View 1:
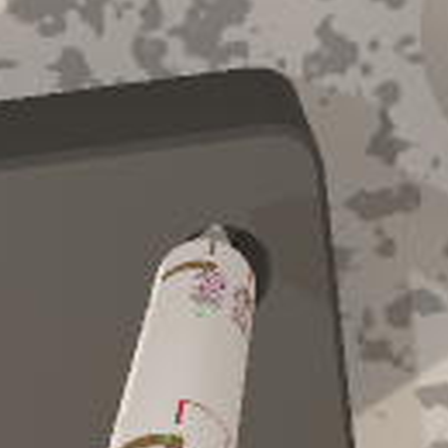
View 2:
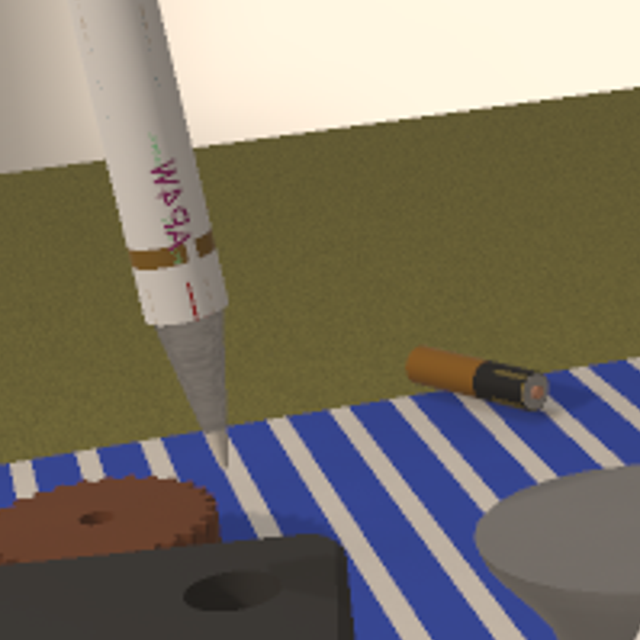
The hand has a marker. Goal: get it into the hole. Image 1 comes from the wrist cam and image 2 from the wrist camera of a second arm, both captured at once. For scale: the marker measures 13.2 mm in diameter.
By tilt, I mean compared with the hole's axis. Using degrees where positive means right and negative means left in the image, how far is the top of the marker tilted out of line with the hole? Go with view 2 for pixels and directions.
-6°
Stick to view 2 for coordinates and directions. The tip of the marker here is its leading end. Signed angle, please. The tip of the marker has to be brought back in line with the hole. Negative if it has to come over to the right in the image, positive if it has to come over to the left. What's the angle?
6°
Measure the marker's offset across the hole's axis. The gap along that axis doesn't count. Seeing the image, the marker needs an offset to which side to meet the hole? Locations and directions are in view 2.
The left
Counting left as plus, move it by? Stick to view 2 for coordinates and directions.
1 mm
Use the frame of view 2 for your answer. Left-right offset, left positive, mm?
-1 mm
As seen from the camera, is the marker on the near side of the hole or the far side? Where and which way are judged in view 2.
far
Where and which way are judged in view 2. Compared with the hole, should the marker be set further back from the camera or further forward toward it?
Further forward
